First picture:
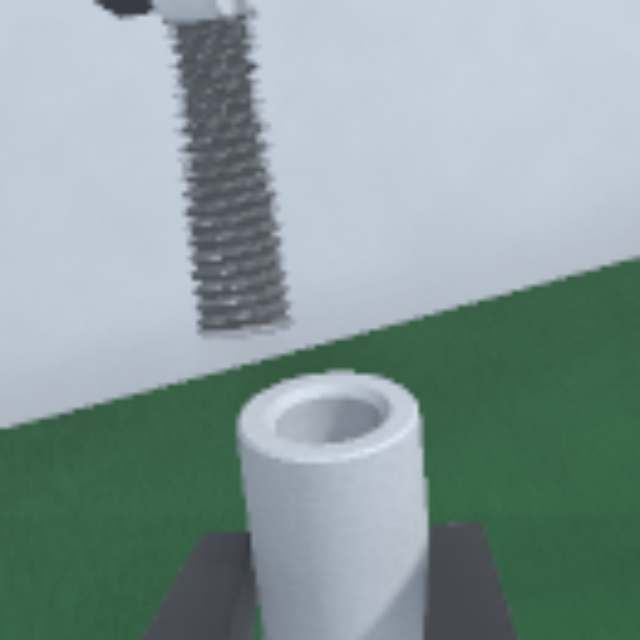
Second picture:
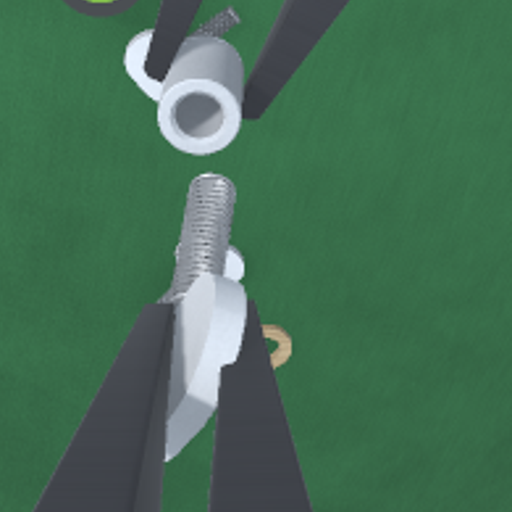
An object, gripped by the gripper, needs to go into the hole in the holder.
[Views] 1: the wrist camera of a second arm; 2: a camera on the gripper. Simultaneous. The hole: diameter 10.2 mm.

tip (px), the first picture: (245, 329)
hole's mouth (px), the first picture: (327, 412)
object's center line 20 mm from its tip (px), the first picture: (222, 131)
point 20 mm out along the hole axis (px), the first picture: (307, 218)
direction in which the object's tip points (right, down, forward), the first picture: [0.11, 0.99, 0.05]
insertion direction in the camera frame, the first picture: [0.06, 0.94, 0.35]
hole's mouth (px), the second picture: (199, 118)
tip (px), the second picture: (213, 188)
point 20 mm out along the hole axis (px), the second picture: (192, 164)
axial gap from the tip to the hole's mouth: 3.2 mm
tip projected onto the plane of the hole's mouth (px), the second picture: (213, 181)
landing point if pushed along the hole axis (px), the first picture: (248, 358)
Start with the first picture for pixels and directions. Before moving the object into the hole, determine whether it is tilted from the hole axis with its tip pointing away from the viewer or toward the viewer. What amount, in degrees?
18° toward
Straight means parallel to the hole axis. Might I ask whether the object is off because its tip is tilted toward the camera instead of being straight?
Yes
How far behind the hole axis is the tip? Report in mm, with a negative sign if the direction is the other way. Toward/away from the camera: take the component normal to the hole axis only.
13.3
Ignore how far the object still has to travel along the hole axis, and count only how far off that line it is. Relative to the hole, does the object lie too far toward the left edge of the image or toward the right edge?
It lies too far toward the left edge.
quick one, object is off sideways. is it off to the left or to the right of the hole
to the left
